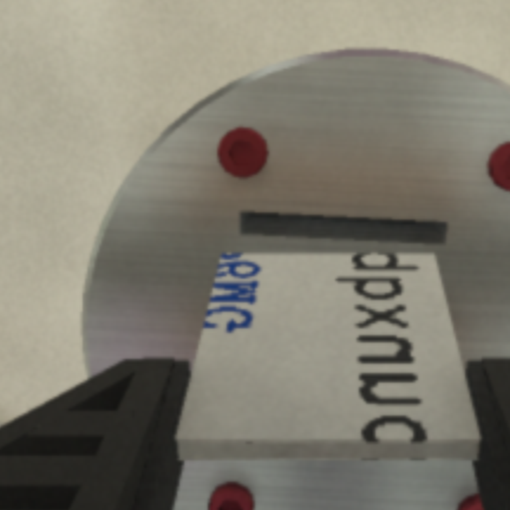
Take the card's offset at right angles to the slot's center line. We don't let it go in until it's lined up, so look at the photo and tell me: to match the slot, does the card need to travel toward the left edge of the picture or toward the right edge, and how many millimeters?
Toward the right edge, 1.8 mm

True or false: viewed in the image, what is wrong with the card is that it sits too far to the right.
False

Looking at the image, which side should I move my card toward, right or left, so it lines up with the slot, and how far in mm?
Right, 1.8 mm

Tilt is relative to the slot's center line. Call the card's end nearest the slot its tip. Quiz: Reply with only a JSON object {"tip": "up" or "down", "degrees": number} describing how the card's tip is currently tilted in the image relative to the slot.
{"tip": "up", "degrees": 14.8}

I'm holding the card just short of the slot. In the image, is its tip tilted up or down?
Up

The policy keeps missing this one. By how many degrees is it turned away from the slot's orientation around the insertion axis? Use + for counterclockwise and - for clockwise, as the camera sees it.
3.0°

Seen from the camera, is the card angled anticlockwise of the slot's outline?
Yes

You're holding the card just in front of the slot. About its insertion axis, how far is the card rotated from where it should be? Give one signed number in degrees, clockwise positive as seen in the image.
-3.0°

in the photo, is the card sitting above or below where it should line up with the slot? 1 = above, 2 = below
2

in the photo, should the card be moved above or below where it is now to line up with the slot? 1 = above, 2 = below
1
